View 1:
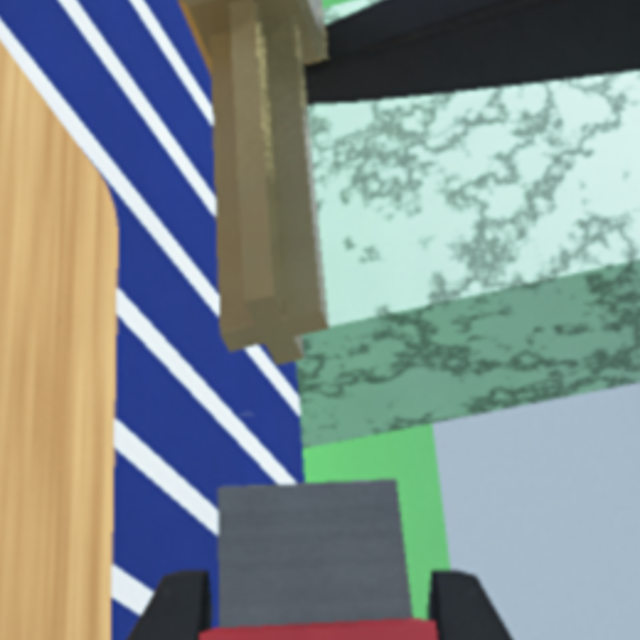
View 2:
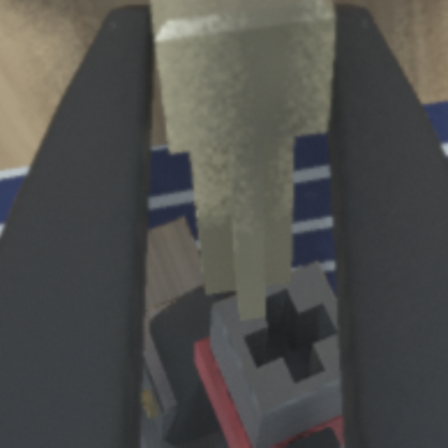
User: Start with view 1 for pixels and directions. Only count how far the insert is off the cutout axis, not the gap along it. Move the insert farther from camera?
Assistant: Yes
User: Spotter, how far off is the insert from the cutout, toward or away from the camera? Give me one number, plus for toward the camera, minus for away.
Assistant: +6 mm
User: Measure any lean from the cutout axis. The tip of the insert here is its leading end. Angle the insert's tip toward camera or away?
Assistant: toward
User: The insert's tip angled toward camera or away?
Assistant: away
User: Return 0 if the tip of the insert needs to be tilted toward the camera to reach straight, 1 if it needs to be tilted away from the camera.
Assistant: 0
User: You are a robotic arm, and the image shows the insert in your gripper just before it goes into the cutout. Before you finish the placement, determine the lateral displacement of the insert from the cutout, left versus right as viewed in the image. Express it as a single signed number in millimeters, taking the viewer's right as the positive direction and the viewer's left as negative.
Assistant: -2 mm
